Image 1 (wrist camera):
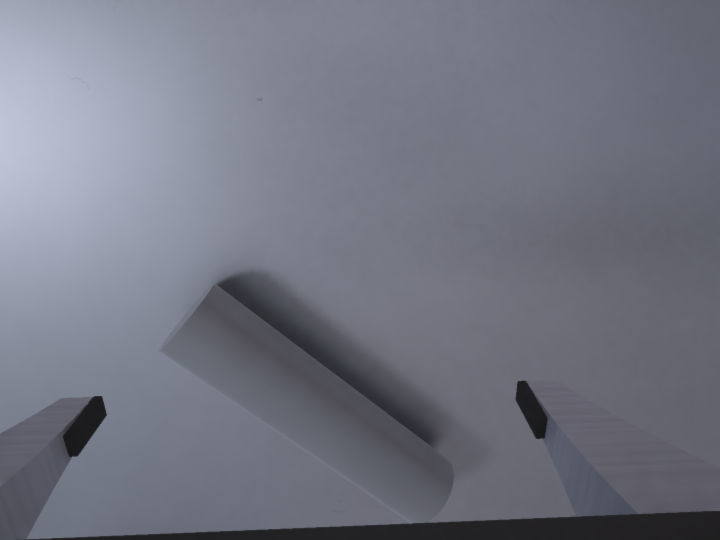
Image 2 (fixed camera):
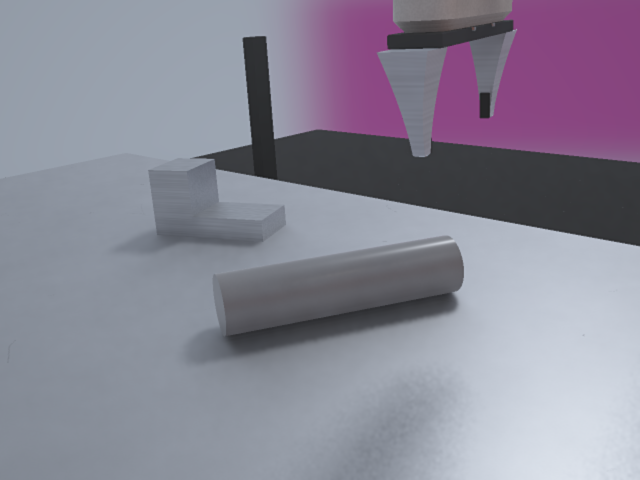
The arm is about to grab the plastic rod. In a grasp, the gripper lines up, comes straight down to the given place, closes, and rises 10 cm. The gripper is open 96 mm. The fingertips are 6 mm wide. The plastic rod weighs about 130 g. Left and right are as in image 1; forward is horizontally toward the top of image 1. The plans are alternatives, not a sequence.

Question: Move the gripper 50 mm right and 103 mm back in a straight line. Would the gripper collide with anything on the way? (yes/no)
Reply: no

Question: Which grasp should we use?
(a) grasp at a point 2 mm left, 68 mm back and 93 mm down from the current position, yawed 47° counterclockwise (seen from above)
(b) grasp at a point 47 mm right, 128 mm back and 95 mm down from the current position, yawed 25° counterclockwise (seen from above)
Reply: (a)

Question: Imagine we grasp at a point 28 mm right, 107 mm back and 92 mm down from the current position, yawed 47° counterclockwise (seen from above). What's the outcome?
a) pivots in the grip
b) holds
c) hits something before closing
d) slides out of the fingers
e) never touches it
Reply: b

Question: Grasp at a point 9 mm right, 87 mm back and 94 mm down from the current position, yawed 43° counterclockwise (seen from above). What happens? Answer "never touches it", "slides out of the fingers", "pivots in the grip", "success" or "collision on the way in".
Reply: success

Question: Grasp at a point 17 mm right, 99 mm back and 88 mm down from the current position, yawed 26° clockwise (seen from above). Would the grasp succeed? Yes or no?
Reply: No

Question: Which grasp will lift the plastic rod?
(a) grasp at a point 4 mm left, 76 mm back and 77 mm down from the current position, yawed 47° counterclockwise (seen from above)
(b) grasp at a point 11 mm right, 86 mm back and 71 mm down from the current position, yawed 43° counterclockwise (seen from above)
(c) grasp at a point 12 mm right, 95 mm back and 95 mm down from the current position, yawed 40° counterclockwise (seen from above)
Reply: (c)

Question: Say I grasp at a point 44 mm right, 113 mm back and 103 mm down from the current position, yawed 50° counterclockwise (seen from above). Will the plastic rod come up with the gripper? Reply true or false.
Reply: true

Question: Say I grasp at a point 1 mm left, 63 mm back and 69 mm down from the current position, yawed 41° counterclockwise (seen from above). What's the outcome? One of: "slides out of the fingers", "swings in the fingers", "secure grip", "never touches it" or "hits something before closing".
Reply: never touches it

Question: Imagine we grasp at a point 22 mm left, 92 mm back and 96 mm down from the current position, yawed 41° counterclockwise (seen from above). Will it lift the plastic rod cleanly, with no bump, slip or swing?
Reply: Yes
